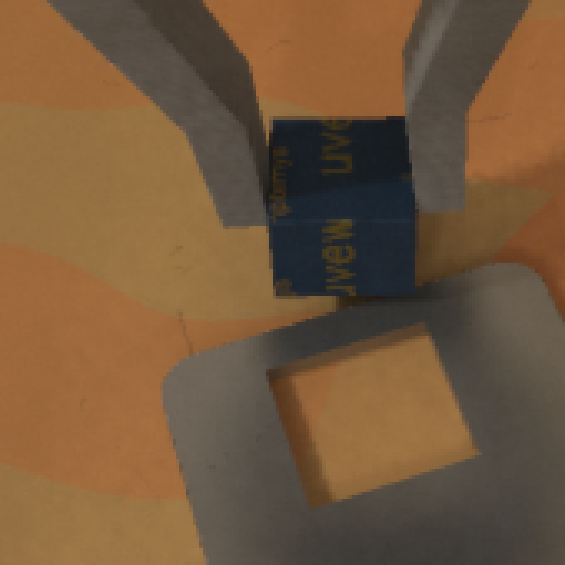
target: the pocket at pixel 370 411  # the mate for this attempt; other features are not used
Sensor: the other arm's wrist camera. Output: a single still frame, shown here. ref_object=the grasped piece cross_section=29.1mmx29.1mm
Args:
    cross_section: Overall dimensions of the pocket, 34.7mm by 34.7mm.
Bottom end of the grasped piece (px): (344, 244)
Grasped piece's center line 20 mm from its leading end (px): (342, 178)
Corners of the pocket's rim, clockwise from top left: (264, 370), (425, 321), (480, 454), (310, 509)
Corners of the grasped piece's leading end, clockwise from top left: (276, 194), (410, 192), (415, 295), (274, 298)
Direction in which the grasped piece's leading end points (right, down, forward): [-0.04, 0.60, 0.80]
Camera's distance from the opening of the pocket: 30.8 cm
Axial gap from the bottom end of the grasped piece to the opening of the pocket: 4.4 mm
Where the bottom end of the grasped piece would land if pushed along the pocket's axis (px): (346, 256)
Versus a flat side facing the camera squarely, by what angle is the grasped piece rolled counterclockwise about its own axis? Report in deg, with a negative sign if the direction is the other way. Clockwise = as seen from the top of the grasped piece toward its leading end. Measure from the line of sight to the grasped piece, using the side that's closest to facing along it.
-1
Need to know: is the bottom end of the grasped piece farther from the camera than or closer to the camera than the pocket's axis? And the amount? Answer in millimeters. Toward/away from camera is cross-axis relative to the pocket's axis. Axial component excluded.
Farther, 40.4 mm
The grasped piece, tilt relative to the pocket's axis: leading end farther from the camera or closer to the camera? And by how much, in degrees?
Closer, 1°
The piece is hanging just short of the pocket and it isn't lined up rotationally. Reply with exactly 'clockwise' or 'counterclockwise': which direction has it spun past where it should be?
clockwise
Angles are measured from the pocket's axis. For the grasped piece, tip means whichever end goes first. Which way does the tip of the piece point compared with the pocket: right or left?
Left
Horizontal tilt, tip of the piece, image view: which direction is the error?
Left
